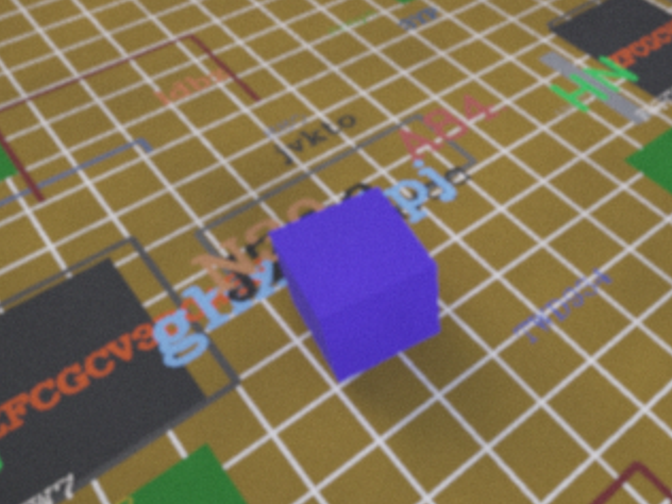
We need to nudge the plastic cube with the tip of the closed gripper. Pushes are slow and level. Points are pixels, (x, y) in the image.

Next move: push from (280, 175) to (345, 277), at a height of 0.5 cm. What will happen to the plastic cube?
It slides along with almost no turn.
